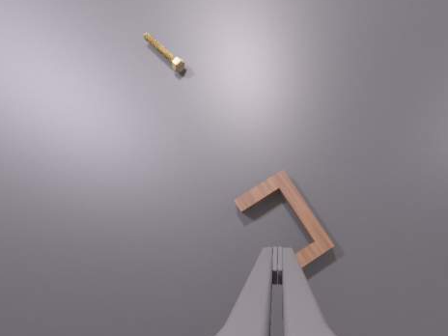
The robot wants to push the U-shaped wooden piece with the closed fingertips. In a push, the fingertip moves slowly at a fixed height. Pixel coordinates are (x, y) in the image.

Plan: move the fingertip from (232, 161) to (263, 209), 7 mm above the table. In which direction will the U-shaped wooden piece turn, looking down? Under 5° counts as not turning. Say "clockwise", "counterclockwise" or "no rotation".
counterclockwise
